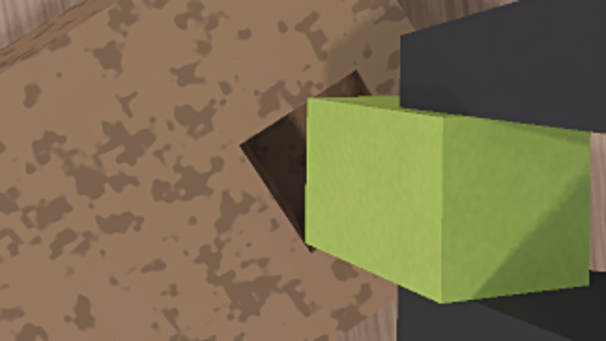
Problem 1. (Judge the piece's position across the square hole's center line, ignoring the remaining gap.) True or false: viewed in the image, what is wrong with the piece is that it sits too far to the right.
True
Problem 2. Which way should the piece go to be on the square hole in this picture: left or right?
left
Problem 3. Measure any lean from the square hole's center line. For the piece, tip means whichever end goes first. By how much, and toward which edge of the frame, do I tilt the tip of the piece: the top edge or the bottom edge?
9° toward the top edge
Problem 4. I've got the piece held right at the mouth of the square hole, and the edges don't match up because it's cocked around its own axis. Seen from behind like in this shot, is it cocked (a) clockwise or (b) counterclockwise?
a
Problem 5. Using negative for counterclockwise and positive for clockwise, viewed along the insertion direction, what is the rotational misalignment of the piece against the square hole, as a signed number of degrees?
+35°
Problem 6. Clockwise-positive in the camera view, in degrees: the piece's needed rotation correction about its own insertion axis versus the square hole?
-35°
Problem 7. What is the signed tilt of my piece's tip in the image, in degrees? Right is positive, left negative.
-14°
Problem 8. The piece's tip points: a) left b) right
a
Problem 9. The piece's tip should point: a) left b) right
b
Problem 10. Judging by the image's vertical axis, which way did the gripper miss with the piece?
Up
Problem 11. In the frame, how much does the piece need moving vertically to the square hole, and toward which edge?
2 mm, toward the bottom edge
